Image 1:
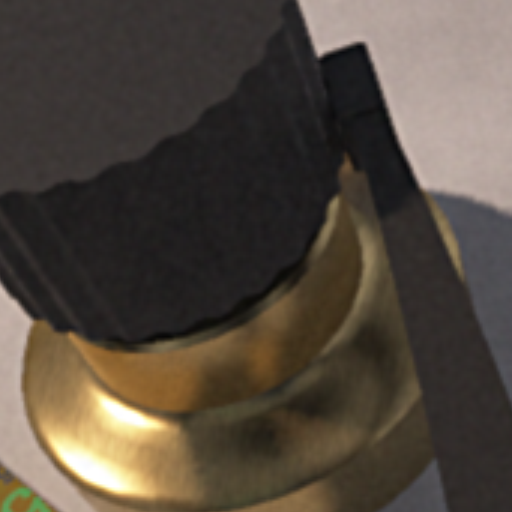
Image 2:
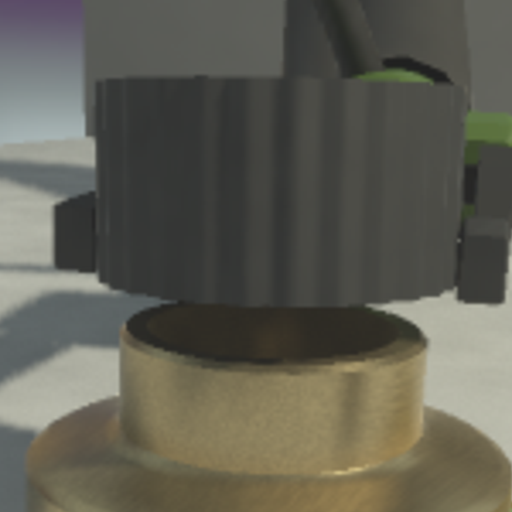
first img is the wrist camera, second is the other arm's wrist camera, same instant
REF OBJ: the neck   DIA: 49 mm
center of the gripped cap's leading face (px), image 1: (163, 187)
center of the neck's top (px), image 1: (183, 221)
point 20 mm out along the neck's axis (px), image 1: (132, 126)
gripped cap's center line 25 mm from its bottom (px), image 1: (97, 62)
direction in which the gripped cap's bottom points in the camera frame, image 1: [0.34, 0.66, 0.67]
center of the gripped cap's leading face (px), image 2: (277, 278)
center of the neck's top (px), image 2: (274, 326)
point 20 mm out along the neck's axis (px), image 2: (278, 200)
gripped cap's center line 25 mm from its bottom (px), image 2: (280, 115)
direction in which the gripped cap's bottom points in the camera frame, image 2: [-0.02, 0.98, 0.21]
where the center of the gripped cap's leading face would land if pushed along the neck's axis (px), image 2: (275, 326)
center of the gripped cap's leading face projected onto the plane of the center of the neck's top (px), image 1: (182, 222)
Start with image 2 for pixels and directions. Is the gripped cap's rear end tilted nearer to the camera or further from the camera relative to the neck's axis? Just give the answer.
further
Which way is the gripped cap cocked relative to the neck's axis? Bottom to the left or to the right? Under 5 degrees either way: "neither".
neither
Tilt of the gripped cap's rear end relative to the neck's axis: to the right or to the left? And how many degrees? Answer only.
left, 1 degree
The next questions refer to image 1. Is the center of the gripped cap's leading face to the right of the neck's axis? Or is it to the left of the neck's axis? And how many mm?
left, 0.2 mm
